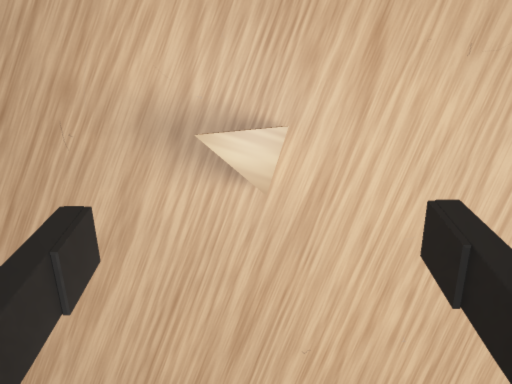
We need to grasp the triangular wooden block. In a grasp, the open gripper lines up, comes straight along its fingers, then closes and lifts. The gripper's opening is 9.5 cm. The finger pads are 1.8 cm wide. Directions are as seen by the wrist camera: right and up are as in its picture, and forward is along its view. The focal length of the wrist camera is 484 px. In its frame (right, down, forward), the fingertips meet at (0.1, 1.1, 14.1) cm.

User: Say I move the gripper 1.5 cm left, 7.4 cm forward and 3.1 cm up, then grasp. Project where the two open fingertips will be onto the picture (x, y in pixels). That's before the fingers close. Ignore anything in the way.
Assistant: (118, 149) and (332, 145)

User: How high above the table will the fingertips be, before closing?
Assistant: 1.0 cm

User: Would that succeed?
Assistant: Yes

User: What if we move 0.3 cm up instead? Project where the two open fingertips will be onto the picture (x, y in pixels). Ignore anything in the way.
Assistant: (96, 223) and (423, 218)

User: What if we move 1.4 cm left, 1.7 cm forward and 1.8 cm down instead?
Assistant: (71, 285) and (362, 280)
